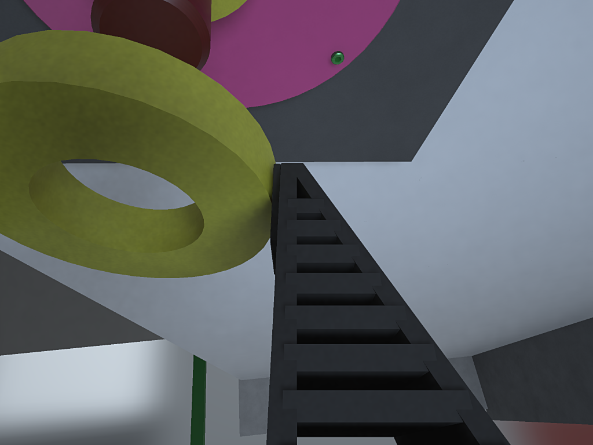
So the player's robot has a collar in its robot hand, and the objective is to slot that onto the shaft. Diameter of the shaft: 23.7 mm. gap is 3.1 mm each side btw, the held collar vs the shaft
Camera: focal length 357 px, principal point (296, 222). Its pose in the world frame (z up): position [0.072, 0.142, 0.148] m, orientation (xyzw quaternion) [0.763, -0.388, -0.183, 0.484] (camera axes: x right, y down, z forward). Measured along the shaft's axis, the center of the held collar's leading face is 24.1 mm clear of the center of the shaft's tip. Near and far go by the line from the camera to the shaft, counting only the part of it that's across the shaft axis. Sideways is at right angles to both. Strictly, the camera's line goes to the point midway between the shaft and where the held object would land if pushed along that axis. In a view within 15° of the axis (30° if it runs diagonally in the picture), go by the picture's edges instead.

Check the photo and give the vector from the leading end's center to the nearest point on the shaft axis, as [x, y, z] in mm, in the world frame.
[11.1, 3.2, 0.0]
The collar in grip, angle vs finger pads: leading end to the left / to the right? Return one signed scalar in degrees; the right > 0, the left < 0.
0
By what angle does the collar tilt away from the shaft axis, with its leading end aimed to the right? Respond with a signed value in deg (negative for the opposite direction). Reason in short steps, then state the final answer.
Leading end at (137, 167)
10 mm back along its center line: (125, 206)
If it were straight, that would be at (132, 209)
The difference has a component of 7.4 px to the left
At about 5.77 px/mm, that's 7.4 / 5.77 = 1.3 mm
Its back end leans asin(1.3 / 10) = 7° that way, so its leading end points to the right
Answer: 7
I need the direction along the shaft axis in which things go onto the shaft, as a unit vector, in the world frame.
[0.00, 0.00, -1.00]
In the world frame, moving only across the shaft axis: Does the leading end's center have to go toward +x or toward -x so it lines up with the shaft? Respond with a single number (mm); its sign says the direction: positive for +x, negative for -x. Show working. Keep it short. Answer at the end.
Move to the right ≈ -0.4 mm, along [0.24, -0.97, 0.00]
Move away from the viewer ≈ -11.5 mm, along [-0.97, -0.24, 0.00]
x: -0.4 × 0.24 + -11.5 × -0.97 = 11.1 mm
Answer: 11.1
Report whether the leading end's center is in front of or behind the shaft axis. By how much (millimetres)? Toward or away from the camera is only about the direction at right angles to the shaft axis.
11.5 mm behind
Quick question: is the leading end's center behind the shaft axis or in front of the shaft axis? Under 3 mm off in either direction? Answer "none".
Behind
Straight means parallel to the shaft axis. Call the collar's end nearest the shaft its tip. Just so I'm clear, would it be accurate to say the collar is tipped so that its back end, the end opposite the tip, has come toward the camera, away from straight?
Yes
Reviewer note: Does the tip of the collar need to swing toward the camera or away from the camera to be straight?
The tip needs to swing 3° toward the camera.
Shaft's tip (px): (152, 43)
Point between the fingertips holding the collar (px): (132, 184)
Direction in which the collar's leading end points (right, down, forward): [0.00, -0.83, 0.55]
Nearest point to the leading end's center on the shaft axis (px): (140, 129)
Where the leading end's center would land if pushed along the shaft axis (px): (149, 85)
